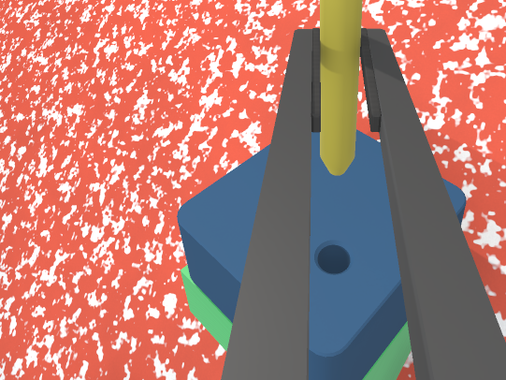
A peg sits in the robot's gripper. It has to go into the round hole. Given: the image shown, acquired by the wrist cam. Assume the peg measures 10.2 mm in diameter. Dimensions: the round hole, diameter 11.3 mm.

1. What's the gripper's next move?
It's lined up and straight, so push it straight in.
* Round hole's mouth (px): (334, 256)
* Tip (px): (337, 169)
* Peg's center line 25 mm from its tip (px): (338, 102)
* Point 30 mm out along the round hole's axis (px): (335, 196)
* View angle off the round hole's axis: 35.7 degrees
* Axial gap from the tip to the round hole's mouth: 41 mm
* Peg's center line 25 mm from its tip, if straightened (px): (338, 102)
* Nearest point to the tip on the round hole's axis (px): (336, 169)
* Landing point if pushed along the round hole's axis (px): (334, 256)
